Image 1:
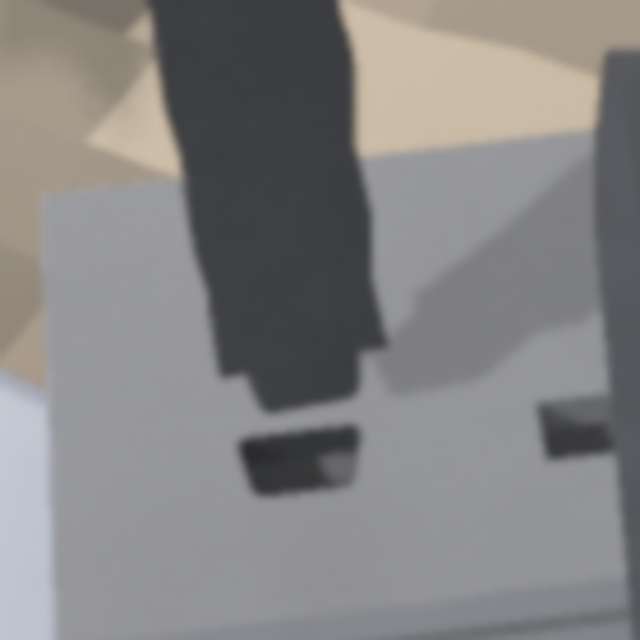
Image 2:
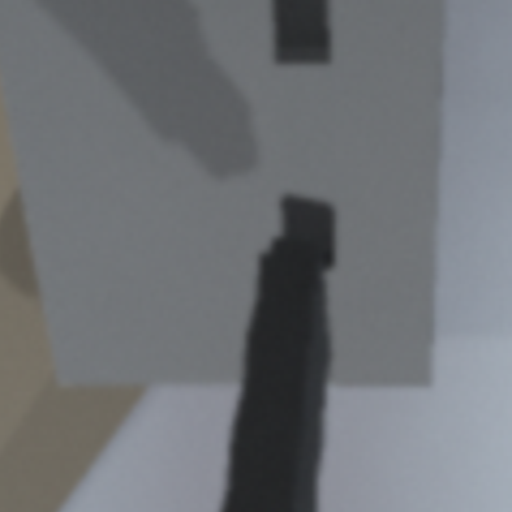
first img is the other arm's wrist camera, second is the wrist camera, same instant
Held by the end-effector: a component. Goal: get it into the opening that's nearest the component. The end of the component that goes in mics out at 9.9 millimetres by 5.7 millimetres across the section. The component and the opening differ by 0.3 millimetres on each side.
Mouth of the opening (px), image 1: (301, 461)
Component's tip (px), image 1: (305, 380)
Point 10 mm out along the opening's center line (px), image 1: (291, 393)
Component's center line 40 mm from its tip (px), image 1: (249, 35)
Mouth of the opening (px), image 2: (309, 236)
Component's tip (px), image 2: (300, 274)
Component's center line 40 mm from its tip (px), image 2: (272, 506)
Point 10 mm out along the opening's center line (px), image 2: (305, 281)
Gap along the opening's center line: 11 mm
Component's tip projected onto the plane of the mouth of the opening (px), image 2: (304, 226)
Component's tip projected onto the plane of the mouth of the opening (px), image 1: (315, 454)
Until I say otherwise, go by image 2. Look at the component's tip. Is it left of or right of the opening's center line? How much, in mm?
Left, 1 mm
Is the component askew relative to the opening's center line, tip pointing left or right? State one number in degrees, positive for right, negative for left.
1
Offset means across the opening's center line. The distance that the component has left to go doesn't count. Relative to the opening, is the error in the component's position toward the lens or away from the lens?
Toward the lens
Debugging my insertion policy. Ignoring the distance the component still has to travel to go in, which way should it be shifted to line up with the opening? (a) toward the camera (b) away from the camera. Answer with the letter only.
b
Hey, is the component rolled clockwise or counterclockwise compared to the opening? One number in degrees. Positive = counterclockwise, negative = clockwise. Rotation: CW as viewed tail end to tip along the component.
4
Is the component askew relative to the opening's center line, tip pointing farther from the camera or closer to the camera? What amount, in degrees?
Closer, 1°
